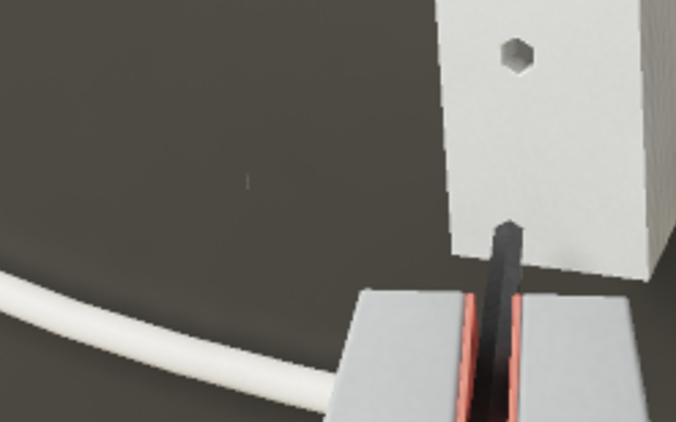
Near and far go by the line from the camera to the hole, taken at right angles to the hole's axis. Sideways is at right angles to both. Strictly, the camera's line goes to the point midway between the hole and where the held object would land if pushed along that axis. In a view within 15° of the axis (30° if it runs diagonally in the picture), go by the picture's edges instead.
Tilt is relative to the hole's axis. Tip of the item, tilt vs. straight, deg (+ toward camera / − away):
-14°
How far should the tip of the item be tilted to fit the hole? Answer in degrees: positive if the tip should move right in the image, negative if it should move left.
+12°
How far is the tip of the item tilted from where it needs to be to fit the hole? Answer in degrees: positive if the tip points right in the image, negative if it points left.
-12°
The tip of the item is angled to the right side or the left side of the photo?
It is angled to the left side.
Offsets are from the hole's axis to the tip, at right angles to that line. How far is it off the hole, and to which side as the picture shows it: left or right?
13.2 mm to the right
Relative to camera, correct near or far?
Near
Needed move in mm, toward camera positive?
14.7 mm
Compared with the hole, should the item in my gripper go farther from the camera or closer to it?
It should go closer to the camera.
